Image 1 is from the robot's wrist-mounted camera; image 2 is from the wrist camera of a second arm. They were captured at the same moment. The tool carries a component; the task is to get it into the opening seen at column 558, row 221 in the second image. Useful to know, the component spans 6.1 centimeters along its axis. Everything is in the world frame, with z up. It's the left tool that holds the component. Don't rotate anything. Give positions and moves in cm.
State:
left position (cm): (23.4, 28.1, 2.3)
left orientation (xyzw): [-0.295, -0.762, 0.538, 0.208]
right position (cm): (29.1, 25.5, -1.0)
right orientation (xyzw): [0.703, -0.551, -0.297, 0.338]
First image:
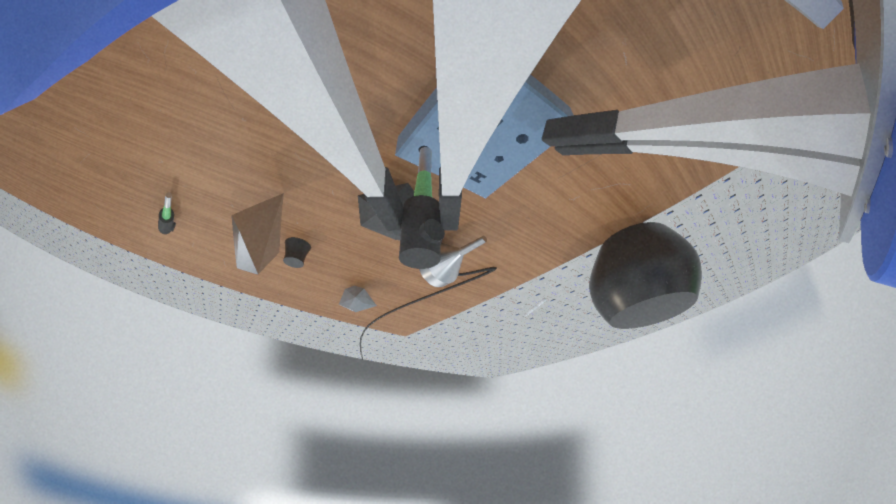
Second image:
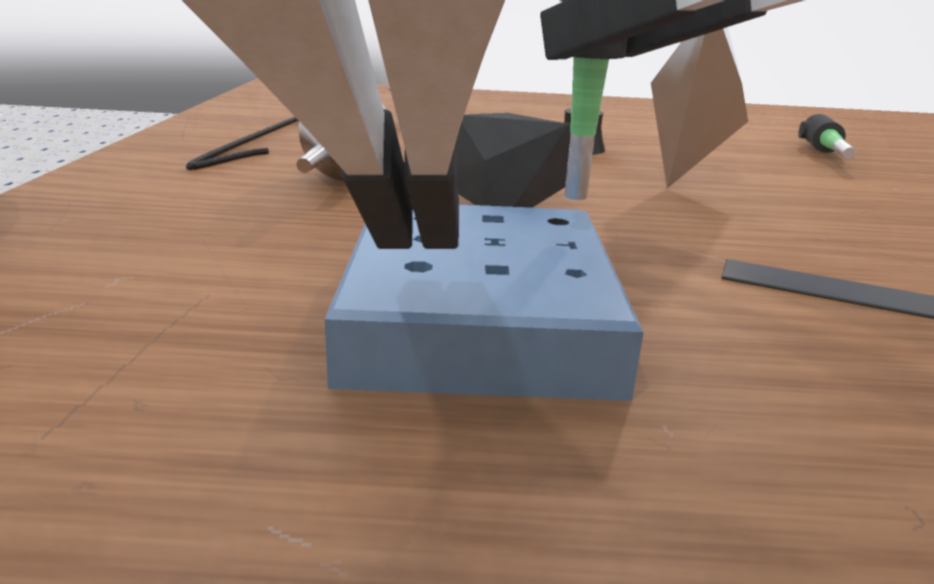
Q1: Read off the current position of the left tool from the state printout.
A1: (23.4, 28.1, 2.3)
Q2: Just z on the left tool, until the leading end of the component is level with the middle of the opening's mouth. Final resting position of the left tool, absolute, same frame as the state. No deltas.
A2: (23.4, 28.1, 1.3)
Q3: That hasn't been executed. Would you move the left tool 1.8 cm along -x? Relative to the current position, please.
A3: (-1.8, 0.0, 0.0)
